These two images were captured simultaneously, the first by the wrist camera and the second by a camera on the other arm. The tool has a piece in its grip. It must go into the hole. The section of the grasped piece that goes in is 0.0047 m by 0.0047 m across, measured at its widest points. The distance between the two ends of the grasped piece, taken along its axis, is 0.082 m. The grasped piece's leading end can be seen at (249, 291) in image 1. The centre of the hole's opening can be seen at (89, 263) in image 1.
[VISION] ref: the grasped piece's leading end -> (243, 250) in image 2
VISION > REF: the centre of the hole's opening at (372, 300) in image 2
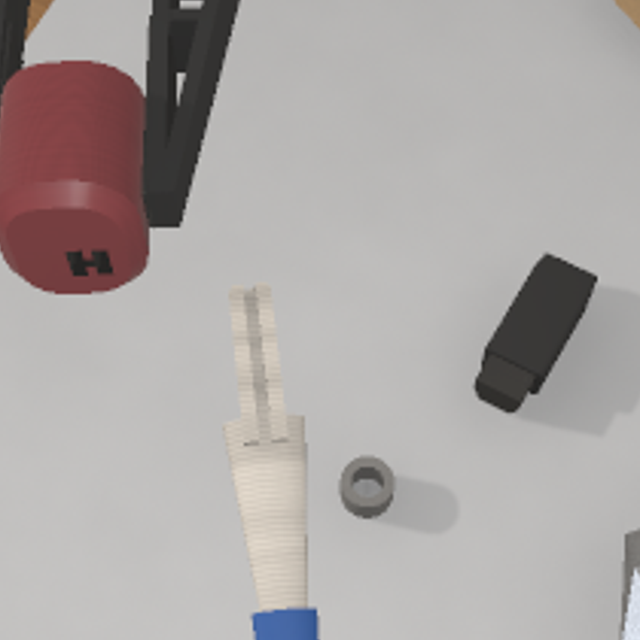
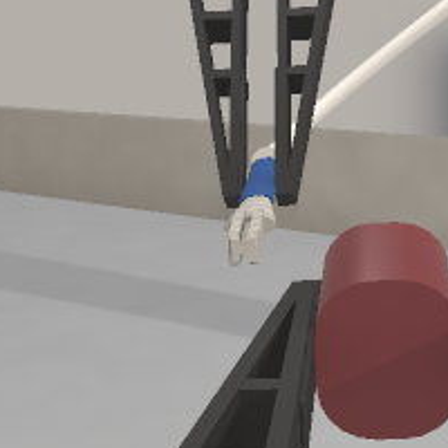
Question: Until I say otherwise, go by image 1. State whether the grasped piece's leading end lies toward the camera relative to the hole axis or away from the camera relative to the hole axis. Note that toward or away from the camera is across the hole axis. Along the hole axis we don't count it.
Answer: toward
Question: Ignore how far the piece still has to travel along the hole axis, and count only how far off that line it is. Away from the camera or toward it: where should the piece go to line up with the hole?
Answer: Away from it
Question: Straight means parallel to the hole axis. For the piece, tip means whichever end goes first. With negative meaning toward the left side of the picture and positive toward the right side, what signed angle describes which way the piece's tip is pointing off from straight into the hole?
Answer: -6°
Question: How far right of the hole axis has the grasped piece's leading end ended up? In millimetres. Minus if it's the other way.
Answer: 19
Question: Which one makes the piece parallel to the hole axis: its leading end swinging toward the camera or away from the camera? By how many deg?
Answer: 8° away
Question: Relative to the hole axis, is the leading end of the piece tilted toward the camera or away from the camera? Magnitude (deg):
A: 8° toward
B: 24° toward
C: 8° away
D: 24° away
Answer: A
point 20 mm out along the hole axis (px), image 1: (80, 408)
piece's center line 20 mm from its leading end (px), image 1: (267, 458)
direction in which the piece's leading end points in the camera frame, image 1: [-0.09, -0.93, 0.34]
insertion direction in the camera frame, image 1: [0.00, -0.88, 0.48]
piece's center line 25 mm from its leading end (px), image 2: (253, 214)
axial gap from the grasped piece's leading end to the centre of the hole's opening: 8 mm
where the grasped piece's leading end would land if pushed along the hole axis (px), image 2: (235, 274)
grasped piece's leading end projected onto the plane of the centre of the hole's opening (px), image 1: (249, 232)
